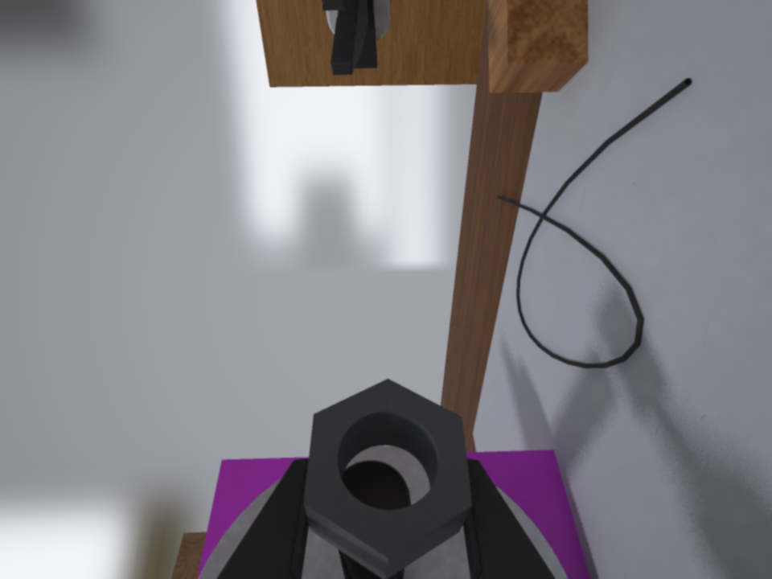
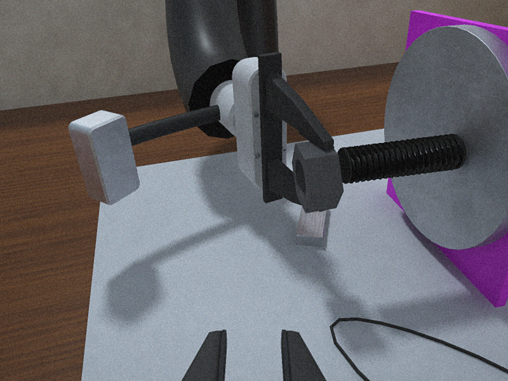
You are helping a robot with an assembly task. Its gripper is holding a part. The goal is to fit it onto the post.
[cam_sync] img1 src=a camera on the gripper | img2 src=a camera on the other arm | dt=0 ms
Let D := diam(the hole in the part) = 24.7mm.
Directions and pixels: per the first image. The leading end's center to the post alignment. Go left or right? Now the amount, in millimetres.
4 mm left
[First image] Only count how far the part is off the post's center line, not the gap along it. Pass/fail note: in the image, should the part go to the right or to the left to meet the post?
To the left
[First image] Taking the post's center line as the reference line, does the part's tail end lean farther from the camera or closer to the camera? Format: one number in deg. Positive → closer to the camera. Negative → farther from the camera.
1
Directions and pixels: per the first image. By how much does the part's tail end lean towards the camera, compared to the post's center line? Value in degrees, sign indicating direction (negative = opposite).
1
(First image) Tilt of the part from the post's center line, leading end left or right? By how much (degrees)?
2 degrees left
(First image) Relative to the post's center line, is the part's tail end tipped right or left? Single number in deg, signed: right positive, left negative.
2
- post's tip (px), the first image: [369, 497]
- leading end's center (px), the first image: [385, 488]
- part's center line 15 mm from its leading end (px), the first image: [387, 466]
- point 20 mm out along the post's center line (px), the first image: [367, 468]
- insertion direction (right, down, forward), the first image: [0.00, 0.69, 0.72]
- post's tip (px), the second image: [342, 166]
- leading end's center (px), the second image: [331, 173]
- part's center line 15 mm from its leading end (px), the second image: [308, 177]
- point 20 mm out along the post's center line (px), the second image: [311, 169]
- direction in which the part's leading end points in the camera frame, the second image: [0.98, -0.15, 0.10]
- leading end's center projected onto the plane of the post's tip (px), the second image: [341, 172]
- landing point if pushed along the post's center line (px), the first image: [385, 497]
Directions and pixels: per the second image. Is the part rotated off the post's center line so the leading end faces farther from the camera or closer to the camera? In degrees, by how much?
2 degrees closer
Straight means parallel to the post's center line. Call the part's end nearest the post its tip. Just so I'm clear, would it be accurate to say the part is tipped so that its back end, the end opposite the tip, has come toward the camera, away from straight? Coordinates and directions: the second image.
No
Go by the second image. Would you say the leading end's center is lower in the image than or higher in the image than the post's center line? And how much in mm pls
4 mm lower
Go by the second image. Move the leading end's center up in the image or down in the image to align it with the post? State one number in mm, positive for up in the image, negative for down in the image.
4
